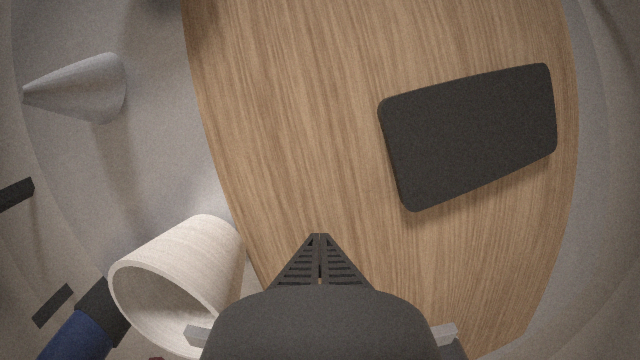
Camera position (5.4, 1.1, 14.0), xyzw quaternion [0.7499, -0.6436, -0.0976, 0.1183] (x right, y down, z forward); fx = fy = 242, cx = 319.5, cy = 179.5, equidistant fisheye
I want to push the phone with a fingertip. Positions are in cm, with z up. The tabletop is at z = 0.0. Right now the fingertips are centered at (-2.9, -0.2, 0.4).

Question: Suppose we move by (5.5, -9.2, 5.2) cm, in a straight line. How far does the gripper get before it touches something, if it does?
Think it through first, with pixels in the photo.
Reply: Path of the gripper's tip: (319, 239) to (516, 211)
Height above the table: 0.4 cm to 5.6 cm
Nothing is in the way.
Answer: All the way

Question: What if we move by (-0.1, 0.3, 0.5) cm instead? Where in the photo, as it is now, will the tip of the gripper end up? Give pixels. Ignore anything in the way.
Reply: (314, 243)

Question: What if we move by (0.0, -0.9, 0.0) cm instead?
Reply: (333, 240)
